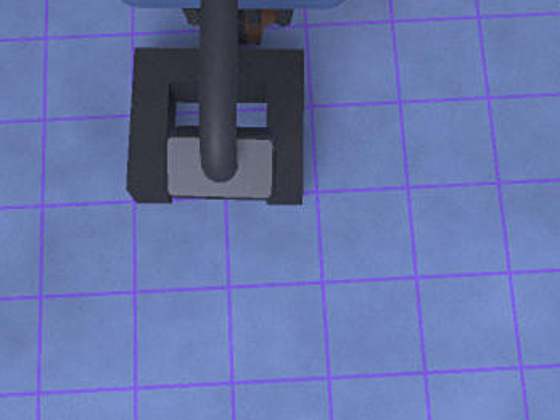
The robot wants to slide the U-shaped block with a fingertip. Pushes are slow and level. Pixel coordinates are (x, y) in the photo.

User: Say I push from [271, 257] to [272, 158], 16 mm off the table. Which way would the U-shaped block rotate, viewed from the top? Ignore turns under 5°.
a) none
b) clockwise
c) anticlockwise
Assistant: c
